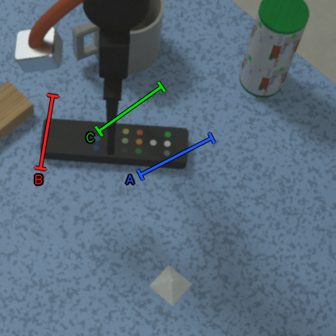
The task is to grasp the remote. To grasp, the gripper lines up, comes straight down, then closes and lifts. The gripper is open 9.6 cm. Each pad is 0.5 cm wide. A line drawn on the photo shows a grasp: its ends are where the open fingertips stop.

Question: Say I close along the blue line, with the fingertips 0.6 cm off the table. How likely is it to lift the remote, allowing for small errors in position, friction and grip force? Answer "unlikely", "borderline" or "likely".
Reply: unlikely
